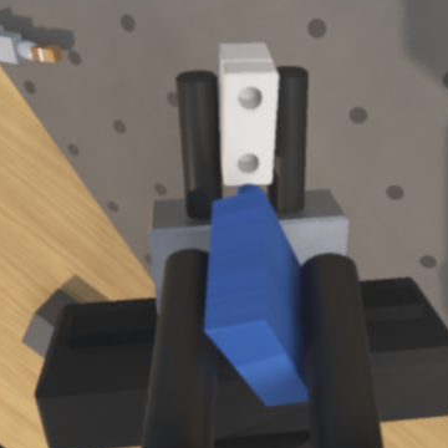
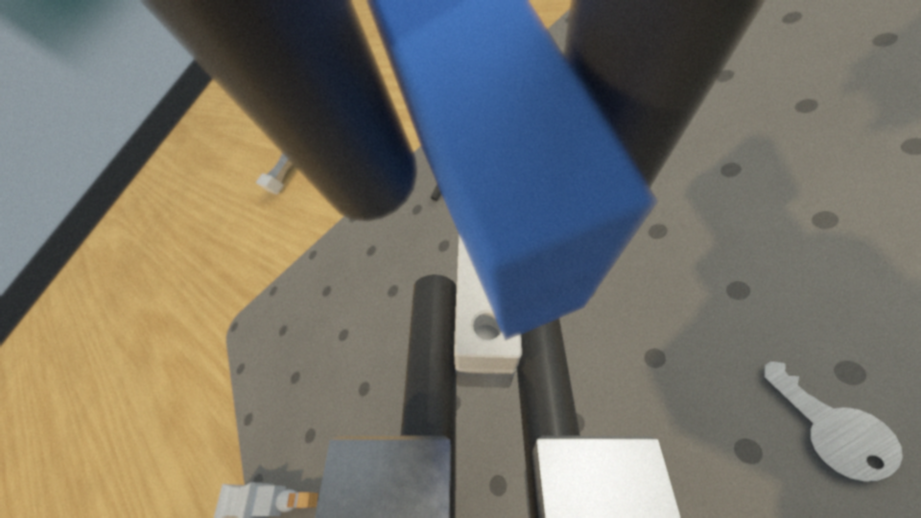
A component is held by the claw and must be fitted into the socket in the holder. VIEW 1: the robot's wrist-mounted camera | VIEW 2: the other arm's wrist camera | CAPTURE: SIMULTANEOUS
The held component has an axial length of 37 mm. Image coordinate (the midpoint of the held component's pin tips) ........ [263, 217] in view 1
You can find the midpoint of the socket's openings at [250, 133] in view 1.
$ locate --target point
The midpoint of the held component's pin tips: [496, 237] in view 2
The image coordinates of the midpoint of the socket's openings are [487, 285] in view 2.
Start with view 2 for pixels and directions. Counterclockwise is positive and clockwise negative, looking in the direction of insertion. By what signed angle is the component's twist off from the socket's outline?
+22.6°
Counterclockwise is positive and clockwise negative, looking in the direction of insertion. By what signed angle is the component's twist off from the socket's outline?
+22.6°
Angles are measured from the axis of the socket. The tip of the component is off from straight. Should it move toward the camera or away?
toward
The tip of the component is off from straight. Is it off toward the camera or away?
away
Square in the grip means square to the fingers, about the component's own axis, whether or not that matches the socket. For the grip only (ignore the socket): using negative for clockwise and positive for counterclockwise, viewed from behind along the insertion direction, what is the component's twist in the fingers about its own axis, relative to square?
22.6°
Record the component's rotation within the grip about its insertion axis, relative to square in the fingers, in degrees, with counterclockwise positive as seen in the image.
+22.6°
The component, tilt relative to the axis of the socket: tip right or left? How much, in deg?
5.1° right
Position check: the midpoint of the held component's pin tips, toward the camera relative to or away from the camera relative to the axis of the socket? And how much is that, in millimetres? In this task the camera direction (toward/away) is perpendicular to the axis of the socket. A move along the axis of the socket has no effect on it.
6.7 mm toward
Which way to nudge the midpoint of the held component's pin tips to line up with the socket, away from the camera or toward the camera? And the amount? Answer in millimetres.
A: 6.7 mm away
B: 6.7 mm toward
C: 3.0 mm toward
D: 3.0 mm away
A
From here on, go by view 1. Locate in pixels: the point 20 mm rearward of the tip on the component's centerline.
[264, 292]
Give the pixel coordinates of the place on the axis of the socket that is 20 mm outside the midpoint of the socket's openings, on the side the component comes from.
[260, 173]
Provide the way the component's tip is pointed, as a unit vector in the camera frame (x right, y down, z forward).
[0.02, -0.76, 0.66]
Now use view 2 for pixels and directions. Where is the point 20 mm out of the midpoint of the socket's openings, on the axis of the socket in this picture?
[493, 230]
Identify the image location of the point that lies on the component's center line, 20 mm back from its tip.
[487, 167]
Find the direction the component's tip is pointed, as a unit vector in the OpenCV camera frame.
[0.12, 0.32, 0.94]
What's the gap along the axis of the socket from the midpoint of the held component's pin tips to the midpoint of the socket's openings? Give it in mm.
27.6 mm
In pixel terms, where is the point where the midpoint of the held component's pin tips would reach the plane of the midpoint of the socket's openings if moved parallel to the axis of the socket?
[487, 313]
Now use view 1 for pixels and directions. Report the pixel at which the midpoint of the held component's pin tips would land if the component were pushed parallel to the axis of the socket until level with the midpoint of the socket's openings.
[249, 156]
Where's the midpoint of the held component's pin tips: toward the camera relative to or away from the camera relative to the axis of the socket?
Away
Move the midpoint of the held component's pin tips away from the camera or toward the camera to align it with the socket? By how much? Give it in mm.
6.5 mm toward
